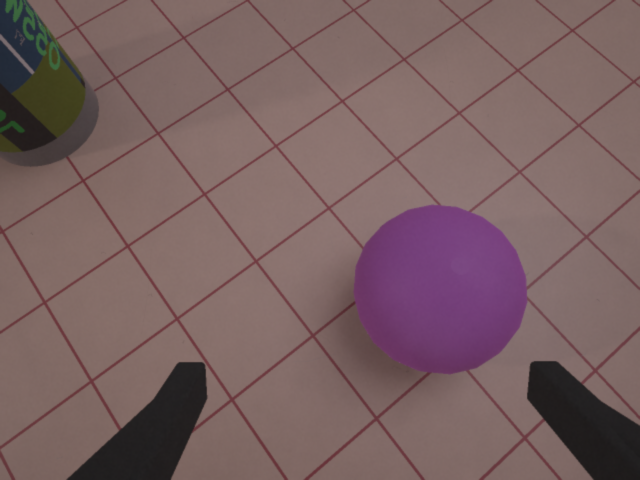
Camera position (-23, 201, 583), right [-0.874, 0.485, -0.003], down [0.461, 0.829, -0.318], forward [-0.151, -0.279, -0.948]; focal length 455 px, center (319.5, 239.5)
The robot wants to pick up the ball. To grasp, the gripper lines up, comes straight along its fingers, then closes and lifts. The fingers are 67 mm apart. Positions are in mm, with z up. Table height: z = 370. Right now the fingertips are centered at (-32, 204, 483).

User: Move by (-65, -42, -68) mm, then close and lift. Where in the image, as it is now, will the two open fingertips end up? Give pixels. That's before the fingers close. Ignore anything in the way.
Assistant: (352, 206) and (520, 206)

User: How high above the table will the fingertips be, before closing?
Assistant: 44 mm

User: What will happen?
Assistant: It slips out as the fingers close.
